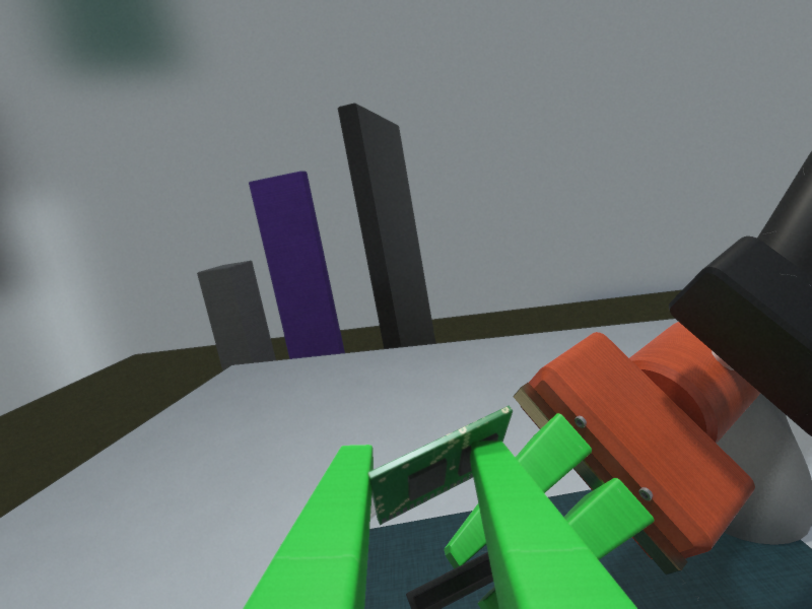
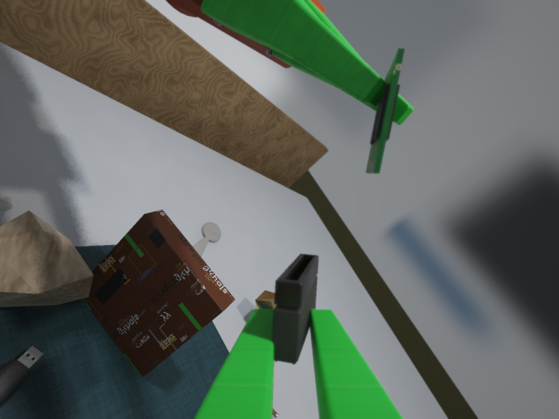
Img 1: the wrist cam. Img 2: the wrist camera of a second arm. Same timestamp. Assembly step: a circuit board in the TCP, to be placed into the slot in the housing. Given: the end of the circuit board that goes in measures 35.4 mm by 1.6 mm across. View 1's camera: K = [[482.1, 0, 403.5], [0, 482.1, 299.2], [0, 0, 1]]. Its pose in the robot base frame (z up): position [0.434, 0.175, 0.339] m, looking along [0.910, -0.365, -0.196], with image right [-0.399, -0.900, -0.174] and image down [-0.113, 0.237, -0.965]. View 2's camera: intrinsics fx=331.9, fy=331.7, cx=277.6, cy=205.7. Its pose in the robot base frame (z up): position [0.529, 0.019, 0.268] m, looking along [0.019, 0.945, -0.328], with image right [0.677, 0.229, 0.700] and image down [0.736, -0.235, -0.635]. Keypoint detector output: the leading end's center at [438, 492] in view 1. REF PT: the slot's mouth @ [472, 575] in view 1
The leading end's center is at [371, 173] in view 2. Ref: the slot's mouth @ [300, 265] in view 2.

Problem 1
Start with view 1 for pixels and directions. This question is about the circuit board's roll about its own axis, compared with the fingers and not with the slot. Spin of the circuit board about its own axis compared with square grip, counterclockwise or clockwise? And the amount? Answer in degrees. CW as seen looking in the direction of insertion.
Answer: counterclockwise, 24.4 degrees

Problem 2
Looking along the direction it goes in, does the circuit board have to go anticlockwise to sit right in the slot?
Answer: No

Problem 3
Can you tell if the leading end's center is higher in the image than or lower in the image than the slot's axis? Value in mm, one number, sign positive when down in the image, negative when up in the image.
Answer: -18

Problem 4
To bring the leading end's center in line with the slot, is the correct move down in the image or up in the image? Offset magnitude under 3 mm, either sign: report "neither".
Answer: down

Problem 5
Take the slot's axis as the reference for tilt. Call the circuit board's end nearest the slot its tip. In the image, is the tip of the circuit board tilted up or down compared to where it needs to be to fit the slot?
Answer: down

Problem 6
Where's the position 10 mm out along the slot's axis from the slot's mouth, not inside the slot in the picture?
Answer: [476, 573]

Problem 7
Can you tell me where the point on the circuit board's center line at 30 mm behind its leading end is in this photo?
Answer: [442, 446]

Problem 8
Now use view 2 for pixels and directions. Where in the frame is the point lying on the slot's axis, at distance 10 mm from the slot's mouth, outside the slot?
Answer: [302, 236]

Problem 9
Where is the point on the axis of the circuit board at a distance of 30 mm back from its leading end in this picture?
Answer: [390, 79]

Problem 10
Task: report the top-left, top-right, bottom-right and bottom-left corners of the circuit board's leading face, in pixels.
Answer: [365, 172], [373, 172], [379, 173], [369, 173]

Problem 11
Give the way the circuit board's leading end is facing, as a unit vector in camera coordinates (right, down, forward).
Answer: [-0.16, 0.98, 0.13]

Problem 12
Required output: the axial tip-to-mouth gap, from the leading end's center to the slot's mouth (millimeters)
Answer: 32 mm

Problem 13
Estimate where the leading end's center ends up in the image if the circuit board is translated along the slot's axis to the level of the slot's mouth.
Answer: [364, 270]

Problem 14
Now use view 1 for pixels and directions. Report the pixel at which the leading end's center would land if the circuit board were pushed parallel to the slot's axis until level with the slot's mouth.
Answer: [433, 512]
